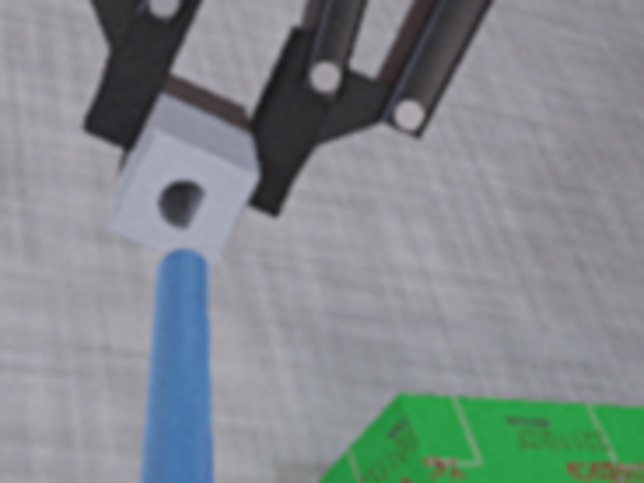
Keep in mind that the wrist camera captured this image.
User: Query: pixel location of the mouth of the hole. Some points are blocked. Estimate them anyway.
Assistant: [183, 204]

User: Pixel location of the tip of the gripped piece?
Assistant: [183, 275]

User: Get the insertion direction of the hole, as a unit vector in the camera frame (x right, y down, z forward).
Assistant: [-0.01, -0.12, 0.99]

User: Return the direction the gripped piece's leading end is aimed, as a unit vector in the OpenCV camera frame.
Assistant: [0.00, -0.12, 0.99]

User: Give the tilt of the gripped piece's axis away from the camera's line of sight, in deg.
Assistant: 21

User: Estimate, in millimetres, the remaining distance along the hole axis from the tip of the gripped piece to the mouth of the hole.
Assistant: 28.6 mm

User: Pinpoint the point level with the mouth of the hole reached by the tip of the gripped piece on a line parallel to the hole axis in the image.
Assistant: [183, 204]

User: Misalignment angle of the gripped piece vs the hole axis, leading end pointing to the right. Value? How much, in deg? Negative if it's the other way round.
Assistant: 0

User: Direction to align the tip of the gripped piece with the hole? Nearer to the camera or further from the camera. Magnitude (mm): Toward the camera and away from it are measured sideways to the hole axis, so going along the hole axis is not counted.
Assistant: 0.0 mm
